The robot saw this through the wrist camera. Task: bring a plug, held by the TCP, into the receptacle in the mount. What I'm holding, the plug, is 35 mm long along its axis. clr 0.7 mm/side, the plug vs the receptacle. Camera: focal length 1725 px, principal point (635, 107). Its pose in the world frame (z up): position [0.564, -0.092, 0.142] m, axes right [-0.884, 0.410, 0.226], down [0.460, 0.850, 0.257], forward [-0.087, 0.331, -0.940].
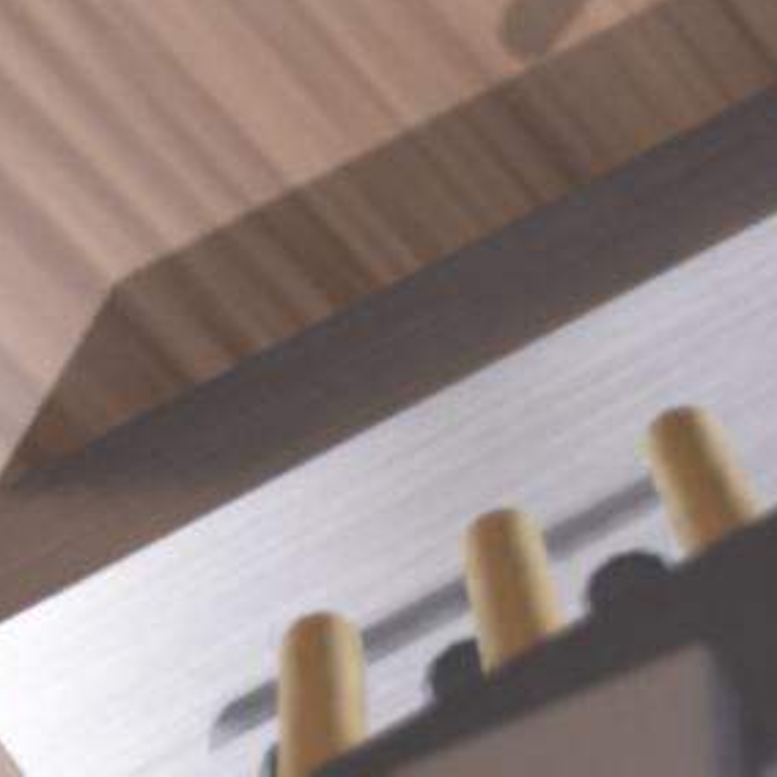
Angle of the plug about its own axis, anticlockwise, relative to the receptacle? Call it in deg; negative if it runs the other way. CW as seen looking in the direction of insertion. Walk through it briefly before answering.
Across its leading end, its midline runs from (287, 665) to (714, 423)
Matched to the receptacle, that would run from (281, 656) to (719, 432)
So it's rolled about 3° anticlockwise
Final answer: 3
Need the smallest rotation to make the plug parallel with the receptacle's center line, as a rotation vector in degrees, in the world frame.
[1, -3, 0]
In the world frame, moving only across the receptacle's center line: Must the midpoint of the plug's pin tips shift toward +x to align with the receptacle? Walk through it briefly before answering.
Move to the right ≈ -3.7 mm, along [-0.97, 0.22, 0.00]
Move further from the camera ≈ 16.7 mm, along [0.22, 0.97, 0.00]
x: -3.7 × -0.97 + 16.7 × 0.22 = 7.3 mm
Final answer: yes
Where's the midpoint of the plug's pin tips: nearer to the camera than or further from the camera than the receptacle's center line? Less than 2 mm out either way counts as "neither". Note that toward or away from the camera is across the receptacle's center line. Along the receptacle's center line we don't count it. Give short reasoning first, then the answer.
Leading end at (501, 544), receptacle at (476, 684)
Gap along the axis ≈ 12.1 mm
Pushed straight in, it lands at (473, 451)
Its miss has a component of 223.5 px nearer to the camera
Scale that way ≈ 13.36 px/mm
Offset = 223.5 / 13.36 = 16.7 mm
Final answer: nearer
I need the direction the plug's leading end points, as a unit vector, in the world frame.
[-0.04, -0.02, -1.00]
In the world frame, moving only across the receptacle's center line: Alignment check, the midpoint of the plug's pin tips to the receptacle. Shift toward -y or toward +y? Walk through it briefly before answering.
Move to the right ≈ -3.7 mm, along [-0.97, 0.22, 0.00]
Move further from the camera ≈ 16.7 mm, along [0.22, 0.97, 0.00]
y: -3.7 × 0.22 + 16.7 × 0.97 = 15.4 mm
Final answer: +y
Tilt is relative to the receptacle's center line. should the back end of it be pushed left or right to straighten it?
right
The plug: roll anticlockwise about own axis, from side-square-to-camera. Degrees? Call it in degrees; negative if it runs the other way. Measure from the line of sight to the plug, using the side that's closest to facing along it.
17
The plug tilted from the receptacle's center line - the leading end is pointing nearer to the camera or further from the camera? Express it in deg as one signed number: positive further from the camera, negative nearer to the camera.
-2
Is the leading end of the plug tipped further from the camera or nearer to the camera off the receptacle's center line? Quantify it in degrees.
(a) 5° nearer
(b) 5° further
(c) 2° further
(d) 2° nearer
d
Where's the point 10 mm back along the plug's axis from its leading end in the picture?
(525, 645)
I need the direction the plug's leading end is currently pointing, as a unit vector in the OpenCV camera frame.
[-0.20, -0.30, 0.94]
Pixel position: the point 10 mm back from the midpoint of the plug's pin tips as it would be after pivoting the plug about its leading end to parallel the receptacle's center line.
(530, 638)
